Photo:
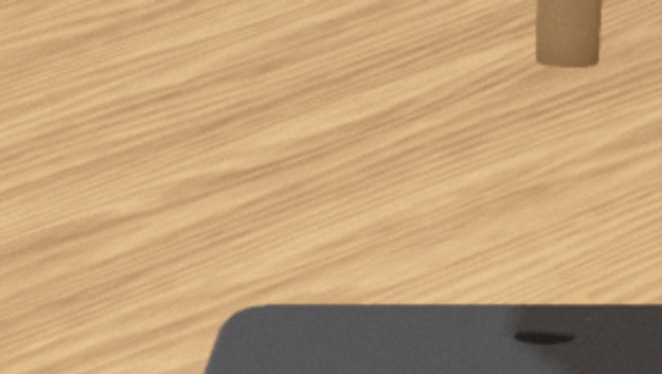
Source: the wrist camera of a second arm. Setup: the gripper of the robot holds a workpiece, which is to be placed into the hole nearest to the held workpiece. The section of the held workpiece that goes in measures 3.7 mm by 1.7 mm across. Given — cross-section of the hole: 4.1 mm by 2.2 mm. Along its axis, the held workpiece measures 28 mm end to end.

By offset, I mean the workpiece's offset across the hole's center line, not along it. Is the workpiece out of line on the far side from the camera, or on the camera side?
On the far side from the camera, 1 mm.
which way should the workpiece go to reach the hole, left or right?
left
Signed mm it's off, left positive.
-1 mm
